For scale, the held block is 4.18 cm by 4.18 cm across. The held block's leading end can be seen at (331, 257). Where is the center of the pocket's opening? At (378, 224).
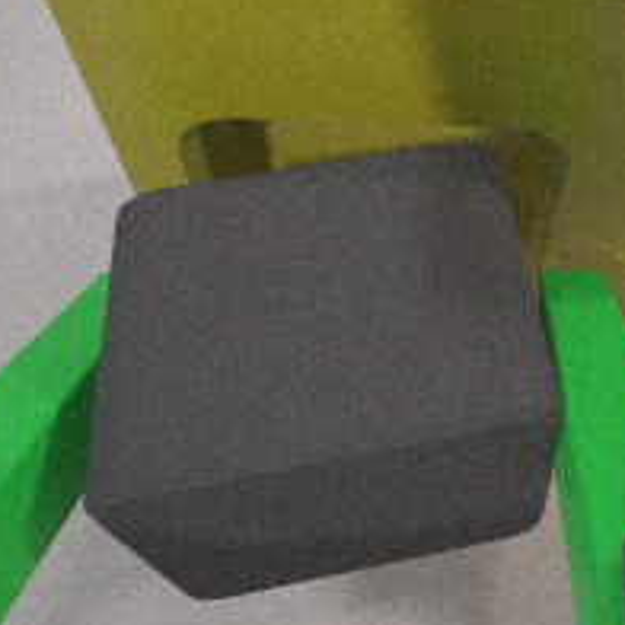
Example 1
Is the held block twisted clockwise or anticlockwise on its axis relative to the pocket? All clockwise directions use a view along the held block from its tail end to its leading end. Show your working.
Across its leading end, its midline runs from (167, 285) to (488, 231)
Matched to the pocket, that would run from (165, 280) to (488, 236)
So it's rolled about 3° anticlockwise
=> Anticlockwise
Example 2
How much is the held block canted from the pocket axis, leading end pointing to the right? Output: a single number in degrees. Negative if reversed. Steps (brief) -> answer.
Leading end at (331, 257)
30 mm back along its center line: (354, 523)
If it were straight, that would be at (300, 531)
The difference has a component of 53.1 px to the right
At about 10.0 px/mm, that's 53.1 / 10.0 = 5.3 mm
Its tail end leans asin(5.3 / 30) = 10° that way, so its leading end points to the left
=> -10
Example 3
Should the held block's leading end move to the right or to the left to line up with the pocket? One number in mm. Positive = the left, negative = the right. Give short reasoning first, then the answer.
Leading end at (331, 257), pocket at (378, 224)
Gap along the axis ≈ 7.3 mm
Pushed straight in, it lands at (337, 206)
Its miss has a component of 42.4 px to the left
Scale that way ≈ 7.6 px/mm
Offset = 42.4 / 7.6 = 5.6 mm
=> -5.6
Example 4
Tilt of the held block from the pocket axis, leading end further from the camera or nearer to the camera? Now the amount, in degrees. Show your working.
If it were straight, the held block would be seen about 64° from end-on
It's seen about 60° from end-on
Its tail end leans 64 - 60 = 4° nearer to the camera, so its leading end points further from the camera
=> Further, 4 deg
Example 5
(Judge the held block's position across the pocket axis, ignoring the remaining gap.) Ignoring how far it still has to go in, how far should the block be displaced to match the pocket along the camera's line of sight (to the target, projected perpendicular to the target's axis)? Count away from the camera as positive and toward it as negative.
+4.1 mm
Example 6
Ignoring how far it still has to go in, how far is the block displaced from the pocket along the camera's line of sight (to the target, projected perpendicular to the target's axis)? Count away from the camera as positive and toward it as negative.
-4.1 mm
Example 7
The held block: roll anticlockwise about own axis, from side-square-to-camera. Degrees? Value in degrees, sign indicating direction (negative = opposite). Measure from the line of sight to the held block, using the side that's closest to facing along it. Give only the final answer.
5
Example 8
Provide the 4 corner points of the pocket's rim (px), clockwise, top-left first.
(187, 126), (559, 139), (520, 296), (241, 289)
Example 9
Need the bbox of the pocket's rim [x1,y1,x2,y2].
[187, 126, 559, 296]
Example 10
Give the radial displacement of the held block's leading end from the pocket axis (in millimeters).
6.9 mm
